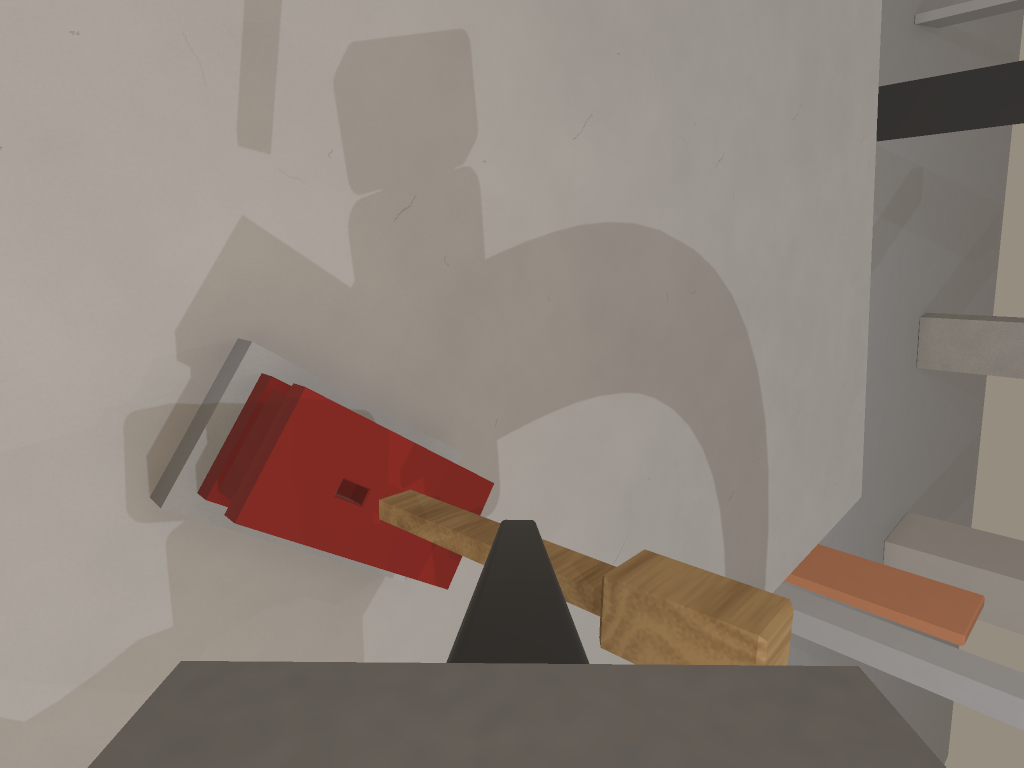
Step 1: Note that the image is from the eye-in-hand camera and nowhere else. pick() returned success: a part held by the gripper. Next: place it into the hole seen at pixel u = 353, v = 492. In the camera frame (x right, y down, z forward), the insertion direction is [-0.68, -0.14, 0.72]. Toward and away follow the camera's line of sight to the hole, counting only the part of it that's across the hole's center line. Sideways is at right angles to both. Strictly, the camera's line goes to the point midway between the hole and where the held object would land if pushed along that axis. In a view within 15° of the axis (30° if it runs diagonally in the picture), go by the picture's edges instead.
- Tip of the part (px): (395, 504)
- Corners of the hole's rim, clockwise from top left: (344, 479), (369, 489), (362, 505), (336, 495)
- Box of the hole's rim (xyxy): [336, 479, 369, 505]
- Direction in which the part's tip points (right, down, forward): [-0.76, -0.14, 0.64]
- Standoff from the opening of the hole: 38.9 mm
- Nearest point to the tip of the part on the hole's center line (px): (429, 532)
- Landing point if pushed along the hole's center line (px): (320, 466)
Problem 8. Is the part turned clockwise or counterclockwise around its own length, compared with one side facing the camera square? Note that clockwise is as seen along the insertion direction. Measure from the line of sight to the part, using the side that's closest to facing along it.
Counterclockwise
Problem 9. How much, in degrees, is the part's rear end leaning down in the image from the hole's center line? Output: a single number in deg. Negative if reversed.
-3
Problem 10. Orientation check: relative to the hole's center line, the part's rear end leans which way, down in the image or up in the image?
Up
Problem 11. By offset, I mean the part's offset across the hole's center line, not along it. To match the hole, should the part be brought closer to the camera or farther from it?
Farther
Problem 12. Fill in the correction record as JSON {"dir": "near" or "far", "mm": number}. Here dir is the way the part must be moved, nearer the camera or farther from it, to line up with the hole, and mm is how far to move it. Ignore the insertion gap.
{"dir": "far", "mm": 14.1}
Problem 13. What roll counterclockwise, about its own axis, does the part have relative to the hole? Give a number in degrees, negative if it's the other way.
32
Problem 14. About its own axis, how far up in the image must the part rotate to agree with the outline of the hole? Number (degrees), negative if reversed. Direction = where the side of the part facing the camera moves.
32
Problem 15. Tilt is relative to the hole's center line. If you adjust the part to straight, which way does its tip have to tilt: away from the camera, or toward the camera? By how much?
Away from the camera, 6 degrees
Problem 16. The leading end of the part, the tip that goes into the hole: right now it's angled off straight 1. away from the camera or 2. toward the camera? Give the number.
2
